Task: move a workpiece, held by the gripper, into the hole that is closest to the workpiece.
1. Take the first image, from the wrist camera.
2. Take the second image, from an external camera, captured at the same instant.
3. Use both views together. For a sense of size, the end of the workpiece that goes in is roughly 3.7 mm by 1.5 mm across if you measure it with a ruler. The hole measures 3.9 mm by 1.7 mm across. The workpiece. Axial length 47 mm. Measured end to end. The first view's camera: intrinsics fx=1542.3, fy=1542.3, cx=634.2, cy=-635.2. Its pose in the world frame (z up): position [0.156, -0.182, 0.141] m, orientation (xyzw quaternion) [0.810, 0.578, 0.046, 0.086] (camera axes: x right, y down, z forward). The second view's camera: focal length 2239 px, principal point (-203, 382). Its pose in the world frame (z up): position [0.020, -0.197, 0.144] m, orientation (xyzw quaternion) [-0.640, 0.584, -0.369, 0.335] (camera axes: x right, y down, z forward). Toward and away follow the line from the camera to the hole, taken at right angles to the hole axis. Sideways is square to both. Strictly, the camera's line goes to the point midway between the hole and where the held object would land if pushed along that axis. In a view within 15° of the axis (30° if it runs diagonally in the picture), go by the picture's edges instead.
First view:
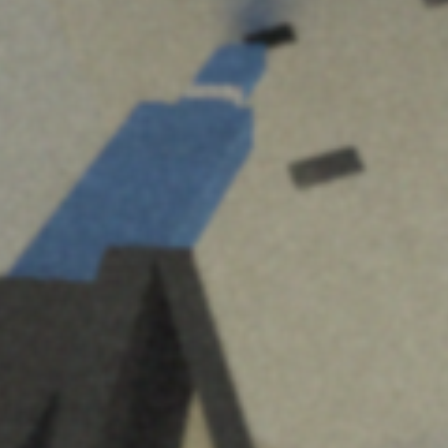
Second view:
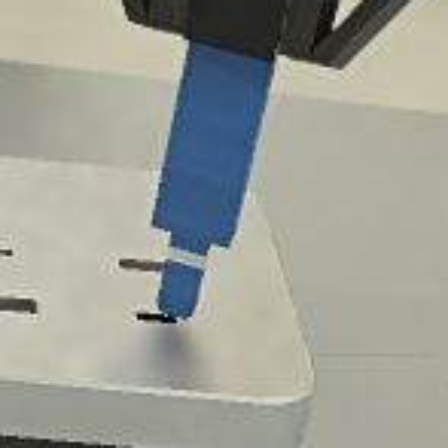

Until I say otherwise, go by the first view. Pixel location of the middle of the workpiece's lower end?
(245, 51)

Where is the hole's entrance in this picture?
(270, 38)

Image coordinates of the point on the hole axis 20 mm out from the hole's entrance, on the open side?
(182, 249)

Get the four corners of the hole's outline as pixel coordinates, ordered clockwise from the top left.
(240, 36), (290, 20), (299, 40), (249, 56)

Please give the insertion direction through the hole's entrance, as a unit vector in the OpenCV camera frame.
[0.02, -0.19, 0.98]

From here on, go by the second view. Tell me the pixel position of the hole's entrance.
(156, 317)

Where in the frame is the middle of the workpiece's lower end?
(174, 313)

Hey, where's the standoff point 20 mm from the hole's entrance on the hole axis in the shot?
(191, 127)

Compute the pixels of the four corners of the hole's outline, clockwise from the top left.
(135, 311), (175, 315), (177, 323), (136, 320)

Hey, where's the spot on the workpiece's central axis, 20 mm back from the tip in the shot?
(213, 139)

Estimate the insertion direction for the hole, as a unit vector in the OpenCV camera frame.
[-0.08, 0.86, 0.50]

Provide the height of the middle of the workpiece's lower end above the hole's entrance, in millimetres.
0.7

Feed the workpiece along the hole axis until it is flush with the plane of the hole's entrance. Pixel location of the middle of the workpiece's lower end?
(173, 319)

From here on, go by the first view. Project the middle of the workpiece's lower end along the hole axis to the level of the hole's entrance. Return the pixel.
(248, 45)

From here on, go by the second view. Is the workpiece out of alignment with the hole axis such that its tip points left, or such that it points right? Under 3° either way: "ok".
ok

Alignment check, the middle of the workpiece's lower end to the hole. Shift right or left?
Left

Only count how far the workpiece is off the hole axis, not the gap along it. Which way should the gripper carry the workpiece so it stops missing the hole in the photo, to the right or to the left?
It should carry it to the left.

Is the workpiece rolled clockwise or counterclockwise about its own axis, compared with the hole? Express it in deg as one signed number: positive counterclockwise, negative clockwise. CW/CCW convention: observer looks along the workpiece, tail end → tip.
-19

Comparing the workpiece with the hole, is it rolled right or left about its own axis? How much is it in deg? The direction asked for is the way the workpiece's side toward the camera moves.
19° left

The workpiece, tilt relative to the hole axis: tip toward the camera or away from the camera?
Away

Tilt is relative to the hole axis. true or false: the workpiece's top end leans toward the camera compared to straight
true
